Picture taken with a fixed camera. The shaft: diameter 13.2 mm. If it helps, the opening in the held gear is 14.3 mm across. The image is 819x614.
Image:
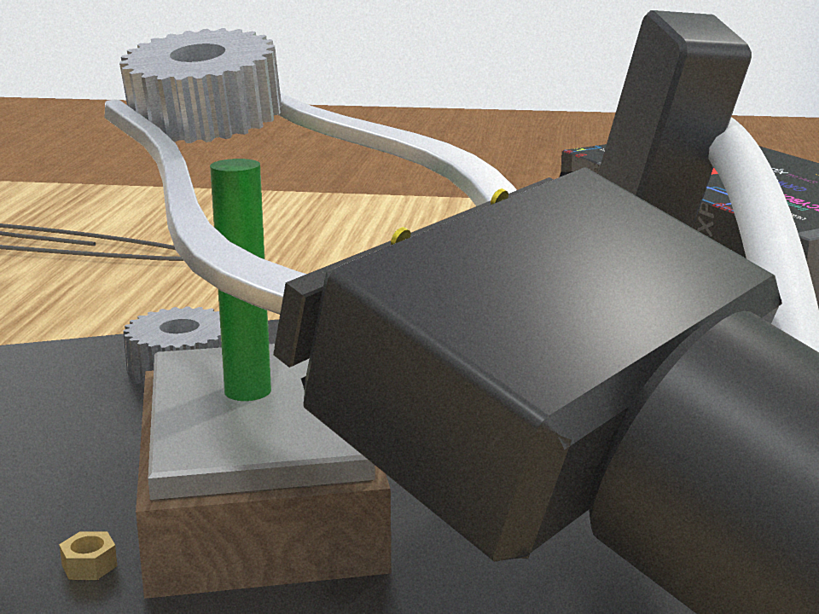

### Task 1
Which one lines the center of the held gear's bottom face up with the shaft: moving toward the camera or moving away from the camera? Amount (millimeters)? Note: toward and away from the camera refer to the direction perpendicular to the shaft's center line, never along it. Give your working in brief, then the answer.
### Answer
Leading end at [206, 113], shaft at [235, 164]
Gap along the axis ≈ 13.1 mm
Pushed straight on, it lands at [209, 162]
Its miss has a component of 3.5 px away from the camera
Scale that way ≈ 0.92 px/mm
Offset = 3.5 / 0.92 = 3.8 mm
So: 3.8 mm toward
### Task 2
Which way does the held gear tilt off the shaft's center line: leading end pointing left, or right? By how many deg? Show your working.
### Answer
Leading end at [206, 113]
10 mm back along its center line: [201, 77]
If it were straight, that would be at [204, 75]
The difference has a component of 3.0 px left
At about 3.9 px/mm, that's 3.0 / 3.9 = 0.8 mm
Its tail end leans asin(0.8 / 10) = 5° that way, so its leading end points right
So: 5° right
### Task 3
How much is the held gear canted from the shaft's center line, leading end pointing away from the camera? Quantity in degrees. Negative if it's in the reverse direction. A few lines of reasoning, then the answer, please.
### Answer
If it were straight, the held gear would be seen about 78° from end-on
It's seen about 69° from end-on
Its tail end leans 78 - 69 = 9° toward the camera, so its leading end points away from the camera
So: 9
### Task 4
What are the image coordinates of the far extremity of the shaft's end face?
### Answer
[234, 158]
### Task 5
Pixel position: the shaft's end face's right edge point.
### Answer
[260, 163]
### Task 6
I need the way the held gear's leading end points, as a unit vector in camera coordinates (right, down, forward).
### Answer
[0.06, 0.86, 0.50]
